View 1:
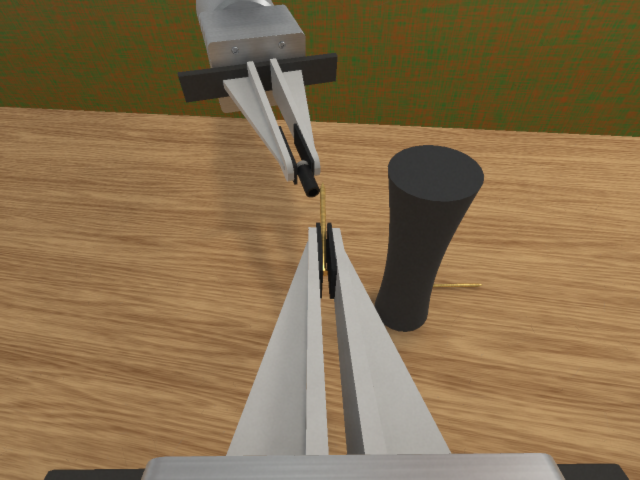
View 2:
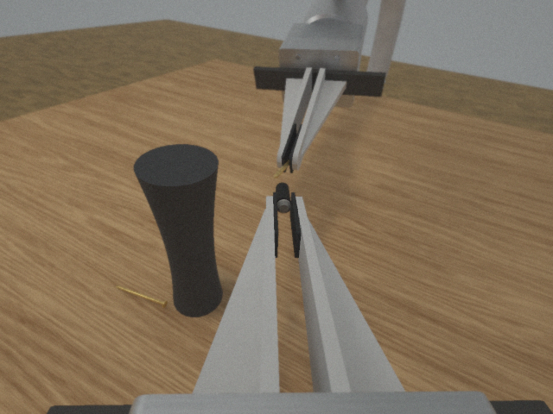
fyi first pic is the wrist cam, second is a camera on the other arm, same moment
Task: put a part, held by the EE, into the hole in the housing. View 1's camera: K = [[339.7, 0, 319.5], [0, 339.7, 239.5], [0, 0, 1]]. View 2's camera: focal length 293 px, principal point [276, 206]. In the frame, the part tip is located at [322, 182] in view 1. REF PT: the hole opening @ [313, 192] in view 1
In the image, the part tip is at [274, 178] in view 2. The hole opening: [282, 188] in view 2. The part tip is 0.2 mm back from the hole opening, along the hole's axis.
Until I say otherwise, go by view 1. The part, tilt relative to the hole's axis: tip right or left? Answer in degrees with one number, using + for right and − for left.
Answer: 19
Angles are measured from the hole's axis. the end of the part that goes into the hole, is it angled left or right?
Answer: right
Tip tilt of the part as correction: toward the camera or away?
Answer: As correction, the tip should be tilted 2° away from the camera.
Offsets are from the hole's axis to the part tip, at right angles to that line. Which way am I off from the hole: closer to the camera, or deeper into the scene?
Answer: Closer to the camera.
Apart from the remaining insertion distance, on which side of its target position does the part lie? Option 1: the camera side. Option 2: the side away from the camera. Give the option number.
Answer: 1
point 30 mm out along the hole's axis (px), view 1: [331, 234]
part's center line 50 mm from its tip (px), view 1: [323, 267]
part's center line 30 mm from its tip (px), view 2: [286, 165]
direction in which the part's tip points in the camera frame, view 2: [-0.27, 0.39, -0.88]
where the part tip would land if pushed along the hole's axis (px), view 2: [274, 178]
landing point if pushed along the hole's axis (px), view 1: [322, 182]
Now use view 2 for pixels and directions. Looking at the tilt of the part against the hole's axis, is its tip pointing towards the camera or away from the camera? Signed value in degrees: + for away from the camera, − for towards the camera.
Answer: -9
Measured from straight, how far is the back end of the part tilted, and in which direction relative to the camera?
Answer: 9°, away from the camera
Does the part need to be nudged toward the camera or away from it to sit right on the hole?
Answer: Away from it
